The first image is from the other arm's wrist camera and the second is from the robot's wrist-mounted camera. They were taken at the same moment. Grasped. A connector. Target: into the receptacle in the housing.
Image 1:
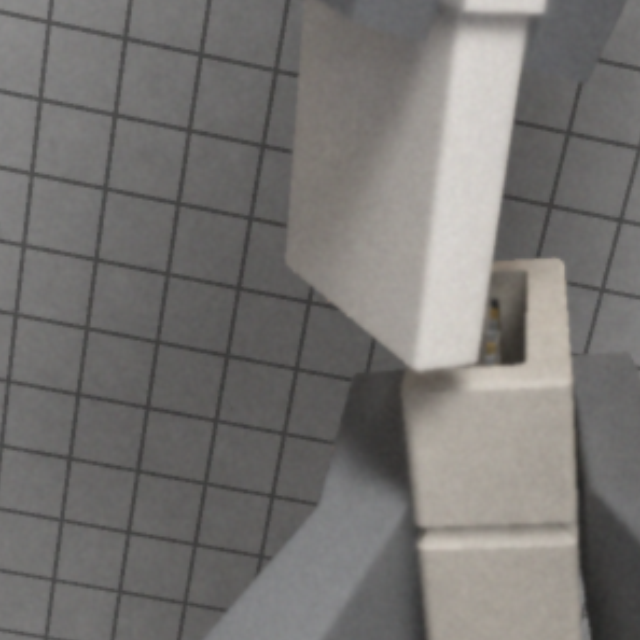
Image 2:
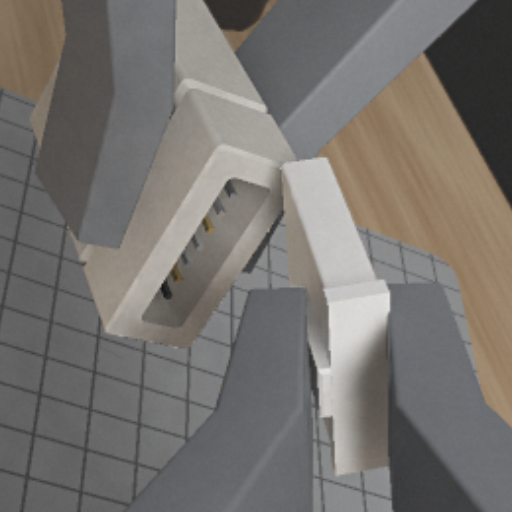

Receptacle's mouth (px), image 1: (491, 314)
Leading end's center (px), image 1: (374, 312)
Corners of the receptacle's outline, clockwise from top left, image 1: (461, 273), (527, 269), (526, 365), (446, 369)
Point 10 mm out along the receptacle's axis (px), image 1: (483, 188)
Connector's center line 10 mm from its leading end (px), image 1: (388, 176)
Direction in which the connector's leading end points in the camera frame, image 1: [-0.11, 0.89, 0.45]
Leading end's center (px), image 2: (308, 239)
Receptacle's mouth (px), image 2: (203, 256)
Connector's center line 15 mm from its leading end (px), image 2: (337, 323)
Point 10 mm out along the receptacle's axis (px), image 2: (232, 317)
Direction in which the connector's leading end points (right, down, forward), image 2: [-0.18, -0.64, 0.75]
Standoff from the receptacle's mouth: 3.6 mm
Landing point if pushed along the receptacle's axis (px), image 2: (297, 219)
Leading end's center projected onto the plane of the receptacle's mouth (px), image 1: (378, 358)
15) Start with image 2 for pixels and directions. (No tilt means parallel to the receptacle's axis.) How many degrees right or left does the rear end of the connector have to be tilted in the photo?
7° right.
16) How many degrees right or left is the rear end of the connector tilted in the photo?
7° left.
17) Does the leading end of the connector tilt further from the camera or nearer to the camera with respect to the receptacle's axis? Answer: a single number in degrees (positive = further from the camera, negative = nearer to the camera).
10
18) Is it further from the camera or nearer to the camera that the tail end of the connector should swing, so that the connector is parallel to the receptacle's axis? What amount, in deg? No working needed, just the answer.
10° further
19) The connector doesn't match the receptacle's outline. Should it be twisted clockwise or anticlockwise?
clockwise
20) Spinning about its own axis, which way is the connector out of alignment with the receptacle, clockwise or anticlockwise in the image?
It's out anticlockwise.
